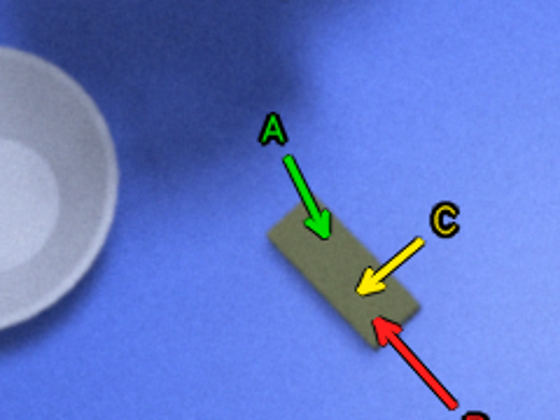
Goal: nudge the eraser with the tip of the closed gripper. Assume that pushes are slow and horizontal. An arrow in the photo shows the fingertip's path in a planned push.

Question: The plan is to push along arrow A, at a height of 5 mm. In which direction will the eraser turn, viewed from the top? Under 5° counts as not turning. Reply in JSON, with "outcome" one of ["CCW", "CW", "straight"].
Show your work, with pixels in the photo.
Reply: The push goes from (288, 158) to (325, 234).
In the photo, it goes mostly down.
The center of mass is at (343, 271).
The push's line passes through the center of mass.
Pushing down, through the center of mass, slides it with almost no turn.
Answer: {"outcome": "straight"}
